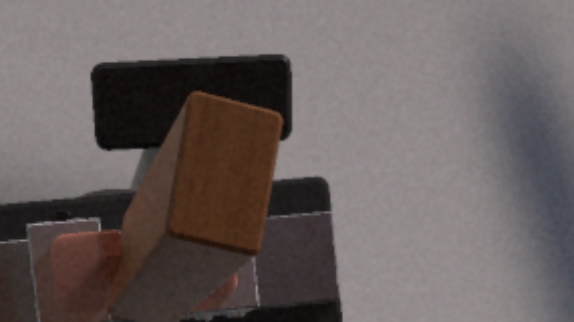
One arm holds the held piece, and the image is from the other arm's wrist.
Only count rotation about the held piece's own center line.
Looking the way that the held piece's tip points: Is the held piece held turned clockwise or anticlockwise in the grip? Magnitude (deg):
17.4° anticlockwise
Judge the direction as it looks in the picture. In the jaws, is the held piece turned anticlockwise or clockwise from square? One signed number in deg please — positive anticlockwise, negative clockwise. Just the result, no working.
-17.4
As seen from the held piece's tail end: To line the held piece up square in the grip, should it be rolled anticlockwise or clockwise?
Clockwise
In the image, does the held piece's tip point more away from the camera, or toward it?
Toward
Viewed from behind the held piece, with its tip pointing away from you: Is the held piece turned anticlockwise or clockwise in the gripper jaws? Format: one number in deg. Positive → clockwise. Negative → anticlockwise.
-17.4
